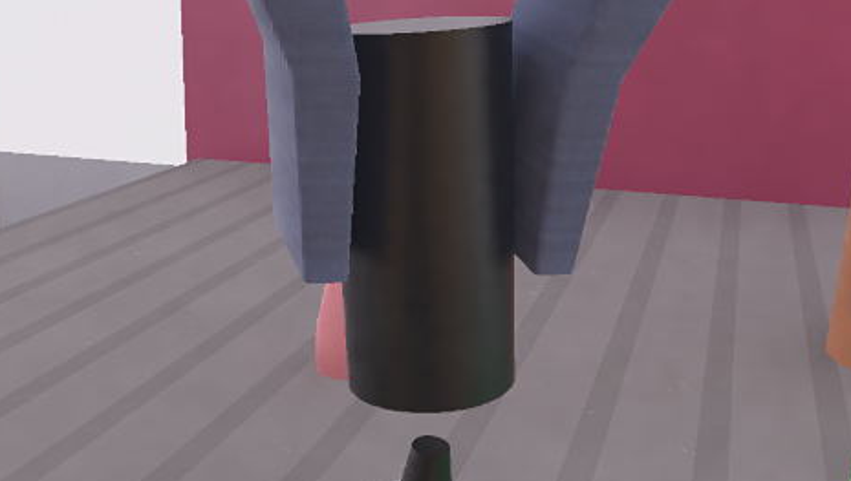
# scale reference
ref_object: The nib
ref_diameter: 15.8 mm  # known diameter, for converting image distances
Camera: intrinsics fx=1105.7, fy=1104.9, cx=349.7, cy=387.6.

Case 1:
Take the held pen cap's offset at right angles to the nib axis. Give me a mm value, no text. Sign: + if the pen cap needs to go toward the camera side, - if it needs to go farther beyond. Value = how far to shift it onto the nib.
4.5
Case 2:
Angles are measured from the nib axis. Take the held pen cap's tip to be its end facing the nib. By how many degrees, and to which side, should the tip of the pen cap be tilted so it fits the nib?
9° to the left
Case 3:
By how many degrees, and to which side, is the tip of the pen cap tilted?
9° to the right
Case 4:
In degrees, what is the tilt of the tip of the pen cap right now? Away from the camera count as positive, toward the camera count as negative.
-8°
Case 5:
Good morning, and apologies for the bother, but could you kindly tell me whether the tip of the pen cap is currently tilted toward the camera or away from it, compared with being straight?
Toward
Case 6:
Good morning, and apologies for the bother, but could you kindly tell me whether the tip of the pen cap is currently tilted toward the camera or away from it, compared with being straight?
Toward
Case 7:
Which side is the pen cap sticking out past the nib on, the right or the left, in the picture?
left
